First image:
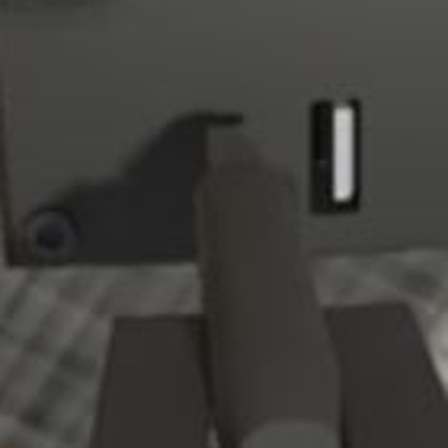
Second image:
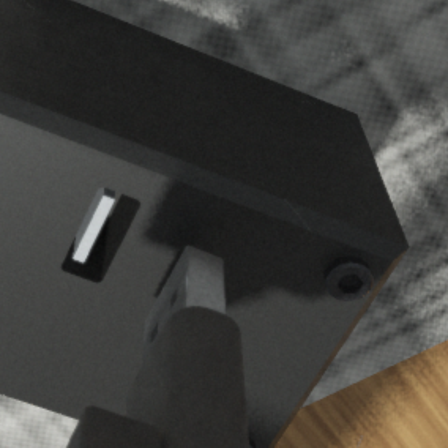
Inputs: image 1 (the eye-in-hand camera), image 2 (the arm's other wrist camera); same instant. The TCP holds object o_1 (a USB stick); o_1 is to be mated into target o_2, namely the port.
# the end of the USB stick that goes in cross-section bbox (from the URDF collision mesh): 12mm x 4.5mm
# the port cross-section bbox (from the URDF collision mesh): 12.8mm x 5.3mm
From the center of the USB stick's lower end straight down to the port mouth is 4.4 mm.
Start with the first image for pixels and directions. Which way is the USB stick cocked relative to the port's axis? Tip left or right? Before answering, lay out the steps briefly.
Tip at (231, 182)
30 mm back along its center line: (263, 357)
If it were straight, that would be at (250, 358)
The difference has a component of 12.8 px right
At about 13.89 px/mm, that's 12.8 / 13.89 = 0.9 mm
Its rear end leans asin(0.9 / 30) = 2° that way, so its tip points left
=> left
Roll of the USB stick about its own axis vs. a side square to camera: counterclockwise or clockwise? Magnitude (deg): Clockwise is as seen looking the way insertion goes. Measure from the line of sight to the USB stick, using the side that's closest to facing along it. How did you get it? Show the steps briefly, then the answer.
Across its tip, its midline runs from (208, 183) to (255, 181)
Square to the camera, that would run from (208, 186) to (255, 178)
So it's rolled about 8° clockwise
=> clockwise, 8°
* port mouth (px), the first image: (335, 158)
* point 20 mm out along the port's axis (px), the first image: (365, 256)
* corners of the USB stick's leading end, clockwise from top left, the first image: (205, 126), (254, 123), (256, 236), (210, 239)
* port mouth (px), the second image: (100, 236)
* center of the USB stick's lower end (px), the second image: (183, 290)
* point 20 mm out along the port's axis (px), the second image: (88, 357)
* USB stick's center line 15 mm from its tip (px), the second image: (182, 385)
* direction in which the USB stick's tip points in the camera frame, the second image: [0.06, -0.42, 0.91]
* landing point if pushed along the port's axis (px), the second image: (182, 266)
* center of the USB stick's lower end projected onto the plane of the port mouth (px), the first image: (229, 163)
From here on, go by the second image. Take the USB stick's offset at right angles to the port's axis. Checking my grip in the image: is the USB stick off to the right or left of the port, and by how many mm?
Right, 9.7 mm
